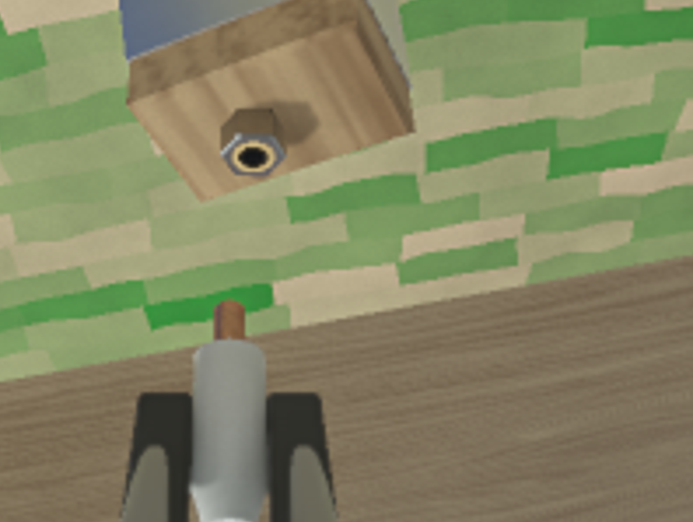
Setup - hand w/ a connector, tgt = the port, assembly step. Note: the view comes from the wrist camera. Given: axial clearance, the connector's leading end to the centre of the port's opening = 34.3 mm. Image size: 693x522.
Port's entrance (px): (253, 157)
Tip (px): (229, 306)
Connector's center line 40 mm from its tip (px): (229, 516)
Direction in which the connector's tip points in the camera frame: [0.00, -0.82, 0.57]
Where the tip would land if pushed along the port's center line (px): (229, 164)
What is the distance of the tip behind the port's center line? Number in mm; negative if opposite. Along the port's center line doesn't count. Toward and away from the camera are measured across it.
1.9
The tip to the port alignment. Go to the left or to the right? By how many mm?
Right, 4.5 mm
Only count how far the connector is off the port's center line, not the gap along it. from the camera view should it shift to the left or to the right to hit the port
to the right
